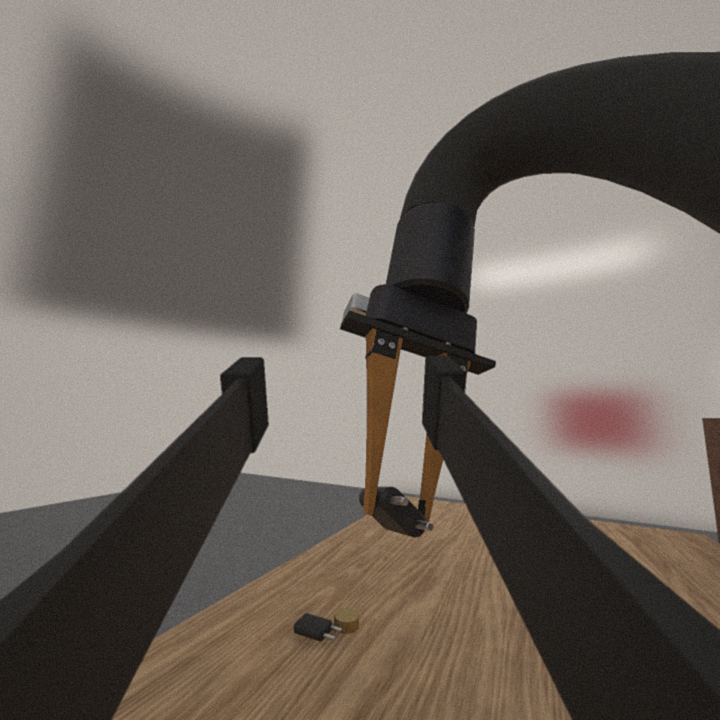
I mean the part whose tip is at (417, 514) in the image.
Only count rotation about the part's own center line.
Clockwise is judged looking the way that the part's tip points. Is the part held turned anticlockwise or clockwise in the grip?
Anticlockwise
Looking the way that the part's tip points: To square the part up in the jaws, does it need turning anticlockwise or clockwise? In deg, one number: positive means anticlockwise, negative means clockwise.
-31
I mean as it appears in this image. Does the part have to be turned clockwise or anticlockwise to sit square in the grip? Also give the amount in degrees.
Anticlockwise, 31°
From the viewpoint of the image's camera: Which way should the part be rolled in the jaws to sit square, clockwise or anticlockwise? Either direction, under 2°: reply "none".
Anticlockwise
